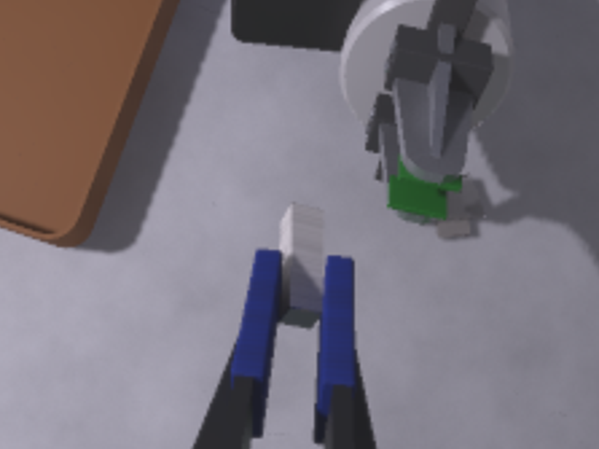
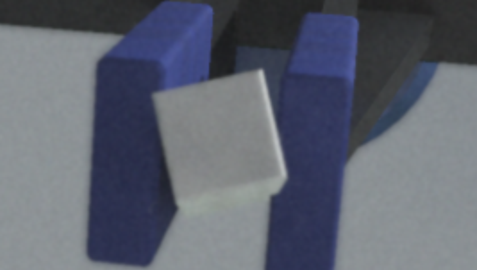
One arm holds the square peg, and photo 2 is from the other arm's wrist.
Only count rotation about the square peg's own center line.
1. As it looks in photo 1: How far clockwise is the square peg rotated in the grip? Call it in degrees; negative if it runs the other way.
+18.6

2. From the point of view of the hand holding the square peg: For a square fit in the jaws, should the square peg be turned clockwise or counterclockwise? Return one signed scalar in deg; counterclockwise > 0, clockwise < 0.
+18.6

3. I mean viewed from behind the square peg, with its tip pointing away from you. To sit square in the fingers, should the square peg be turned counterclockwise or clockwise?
Counterclockwise
